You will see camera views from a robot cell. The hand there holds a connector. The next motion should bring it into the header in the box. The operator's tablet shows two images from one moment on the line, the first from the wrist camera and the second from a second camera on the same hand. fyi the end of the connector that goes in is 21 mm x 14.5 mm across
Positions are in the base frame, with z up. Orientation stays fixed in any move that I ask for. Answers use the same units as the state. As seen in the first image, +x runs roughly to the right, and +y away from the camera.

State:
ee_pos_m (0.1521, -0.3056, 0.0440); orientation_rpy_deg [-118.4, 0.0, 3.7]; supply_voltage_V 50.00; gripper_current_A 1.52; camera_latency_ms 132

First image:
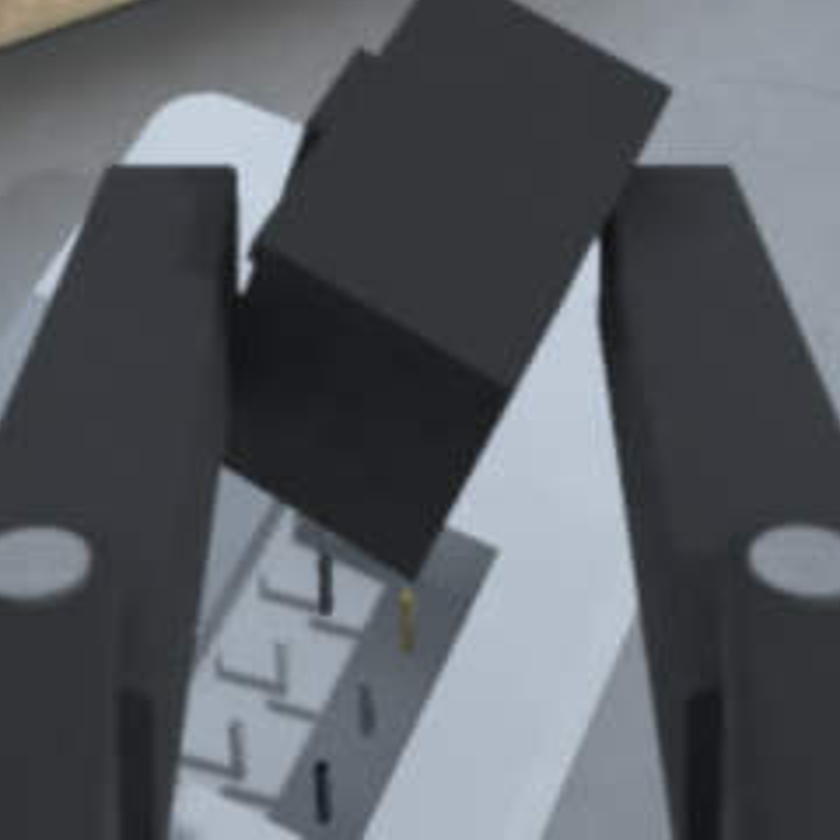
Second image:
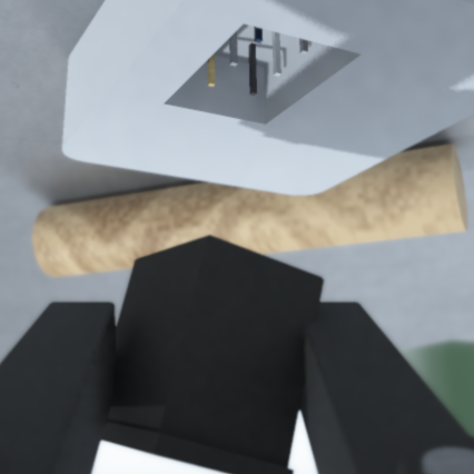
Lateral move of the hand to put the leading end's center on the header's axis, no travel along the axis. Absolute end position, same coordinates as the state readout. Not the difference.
(0.1485, -0.3119, 0.0440)
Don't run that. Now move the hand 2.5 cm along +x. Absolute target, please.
(0.1771, -0.3056, 0.0440)
